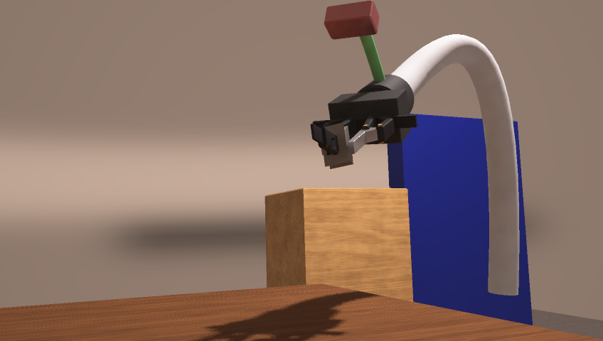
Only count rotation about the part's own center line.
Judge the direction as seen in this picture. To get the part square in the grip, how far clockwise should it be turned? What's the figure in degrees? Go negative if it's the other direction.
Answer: 10
